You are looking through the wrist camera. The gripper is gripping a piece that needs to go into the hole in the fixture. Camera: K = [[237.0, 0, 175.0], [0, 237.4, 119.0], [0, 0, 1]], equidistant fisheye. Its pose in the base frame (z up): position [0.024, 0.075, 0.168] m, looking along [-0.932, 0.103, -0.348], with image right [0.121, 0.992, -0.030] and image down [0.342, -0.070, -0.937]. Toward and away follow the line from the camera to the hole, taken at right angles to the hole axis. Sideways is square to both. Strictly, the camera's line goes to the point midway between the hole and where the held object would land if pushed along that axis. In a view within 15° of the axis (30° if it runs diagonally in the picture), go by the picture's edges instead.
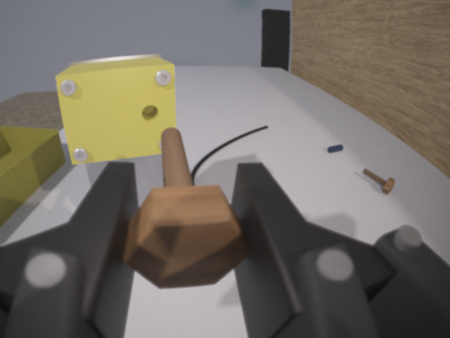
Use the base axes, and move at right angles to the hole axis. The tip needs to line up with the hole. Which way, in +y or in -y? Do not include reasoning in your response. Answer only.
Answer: -y
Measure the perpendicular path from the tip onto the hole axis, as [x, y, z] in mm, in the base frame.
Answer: [0.3, -2.4, -1.5]
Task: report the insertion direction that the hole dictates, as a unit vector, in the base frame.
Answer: [-0.99, -0.13, 0.00]
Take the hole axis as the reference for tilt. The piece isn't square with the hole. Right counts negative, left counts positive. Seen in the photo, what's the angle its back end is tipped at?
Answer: 9°
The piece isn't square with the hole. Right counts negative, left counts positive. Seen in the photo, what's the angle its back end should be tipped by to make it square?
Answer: -9°
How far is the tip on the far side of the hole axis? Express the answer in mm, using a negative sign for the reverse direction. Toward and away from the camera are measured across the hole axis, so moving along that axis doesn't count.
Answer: -0.4
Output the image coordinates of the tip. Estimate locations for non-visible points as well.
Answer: (171, 136)
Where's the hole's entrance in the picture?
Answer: (150, 113)
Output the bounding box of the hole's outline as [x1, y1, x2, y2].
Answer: [141, 105, 158, 121]
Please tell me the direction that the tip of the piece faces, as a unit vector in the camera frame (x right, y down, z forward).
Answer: [-0.08, -0.34, 0.94]
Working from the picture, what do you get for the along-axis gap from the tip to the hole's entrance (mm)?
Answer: 31.8 mm
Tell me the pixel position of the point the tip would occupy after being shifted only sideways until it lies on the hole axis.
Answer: (164, 141)
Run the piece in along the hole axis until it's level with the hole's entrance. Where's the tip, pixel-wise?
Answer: (155, 109)
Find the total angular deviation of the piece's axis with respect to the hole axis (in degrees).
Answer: 10 deg
